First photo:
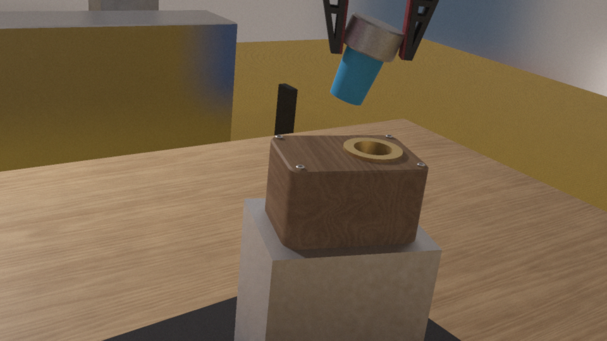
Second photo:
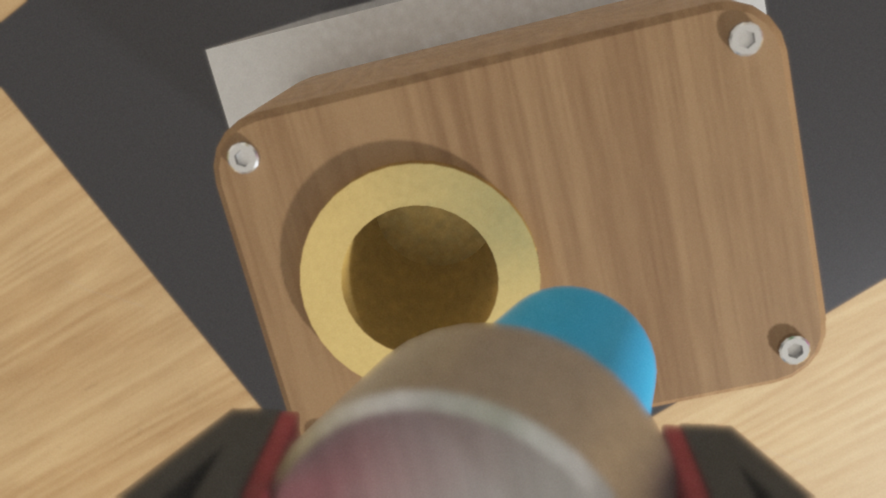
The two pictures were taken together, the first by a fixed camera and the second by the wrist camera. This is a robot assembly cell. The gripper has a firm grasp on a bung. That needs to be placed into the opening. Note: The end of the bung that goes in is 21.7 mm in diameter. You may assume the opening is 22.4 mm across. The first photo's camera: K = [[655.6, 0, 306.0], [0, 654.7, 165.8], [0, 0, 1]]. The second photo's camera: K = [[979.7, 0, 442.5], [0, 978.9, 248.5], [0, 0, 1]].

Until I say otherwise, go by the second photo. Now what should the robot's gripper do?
Swing the bung's tail end 16.6 degrees right, pivoting on its tip. Move the bung 19 mm left. Then slide it straight in.
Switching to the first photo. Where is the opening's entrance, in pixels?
(373, 148)
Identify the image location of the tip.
(345, 97)
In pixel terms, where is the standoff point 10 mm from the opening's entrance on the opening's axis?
(375, 131)
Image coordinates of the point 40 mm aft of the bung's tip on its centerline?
(375, 30)
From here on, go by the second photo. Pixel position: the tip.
(572, 365)
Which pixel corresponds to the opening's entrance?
(419, 282)
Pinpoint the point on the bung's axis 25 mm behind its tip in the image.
(513, 467)
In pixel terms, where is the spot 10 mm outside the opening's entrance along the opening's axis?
(414, 305)
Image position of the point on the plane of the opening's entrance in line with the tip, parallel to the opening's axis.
(556, 286)
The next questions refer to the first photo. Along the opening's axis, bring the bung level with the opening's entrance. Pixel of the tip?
(339, 145)
